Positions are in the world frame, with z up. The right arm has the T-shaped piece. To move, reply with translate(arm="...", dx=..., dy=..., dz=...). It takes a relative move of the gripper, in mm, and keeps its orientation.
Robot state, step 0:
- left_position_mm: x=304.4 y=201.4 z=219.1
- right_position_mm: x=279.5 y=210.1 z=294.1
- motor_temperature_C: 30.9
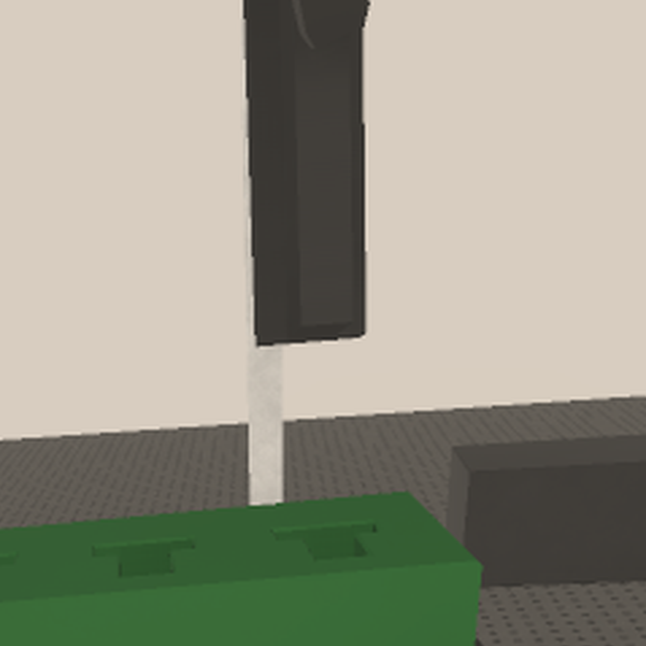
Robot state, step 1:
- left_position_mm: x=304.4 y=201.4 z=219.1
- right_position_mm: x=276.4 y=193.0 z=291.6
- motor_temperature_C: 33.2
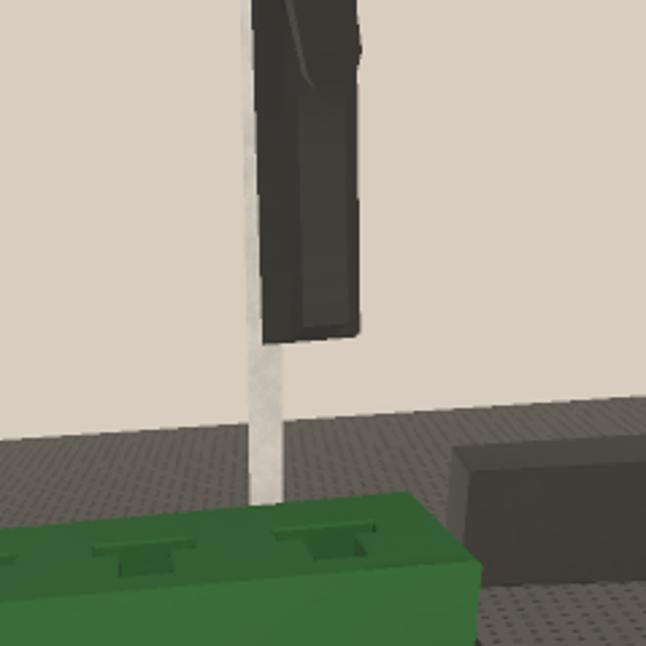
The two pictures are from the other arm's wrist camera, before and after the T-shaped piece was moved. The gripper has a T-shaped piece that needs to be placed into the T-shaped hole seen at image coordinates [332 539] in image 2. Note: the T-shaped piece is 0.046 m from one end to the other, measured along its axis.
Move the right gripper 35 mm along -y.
translate(arm="right", dx=0.0, dy=-35.0, dz=0.0)
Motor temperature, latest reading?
33.2 C
